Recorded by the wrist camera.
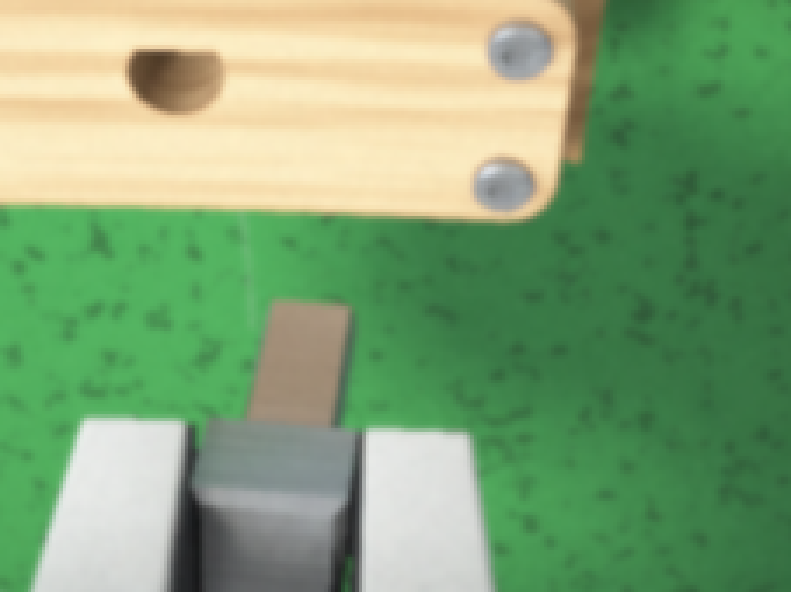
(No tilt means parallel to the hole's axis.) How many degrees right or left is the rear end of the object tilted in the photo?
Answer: 5° left.
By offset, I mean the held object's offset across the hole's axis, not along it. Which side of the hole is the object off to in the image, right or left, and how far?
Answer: Right, 15.7 mm
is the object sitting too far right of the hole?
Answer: yes
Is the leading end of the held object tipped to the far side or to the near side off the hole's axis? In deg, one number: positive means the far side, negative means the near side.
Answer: 8
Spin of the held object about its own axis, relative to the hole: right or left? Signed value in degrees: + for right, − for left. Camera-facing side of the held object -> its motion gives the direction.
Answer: 0
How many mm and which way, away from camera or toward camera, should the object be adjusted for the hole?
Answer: 16.2 mm toward the camera.
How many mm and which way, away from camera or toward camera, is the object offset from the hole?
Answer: 16.2 mm away from the camera.
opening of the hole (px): [176, 74]
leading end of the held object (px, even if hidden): [312, 322]
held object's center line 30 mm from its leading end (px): [272, 527]
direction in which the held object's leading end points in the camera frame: [0.09, -0.67, 0.73]
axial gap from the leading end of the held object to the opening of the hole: 15.4 mm
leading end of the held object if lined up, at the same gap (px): [158, 171]
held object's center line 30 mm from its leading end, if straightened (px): [297, 565]
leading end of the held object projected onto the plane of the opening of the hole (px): [318, 220]
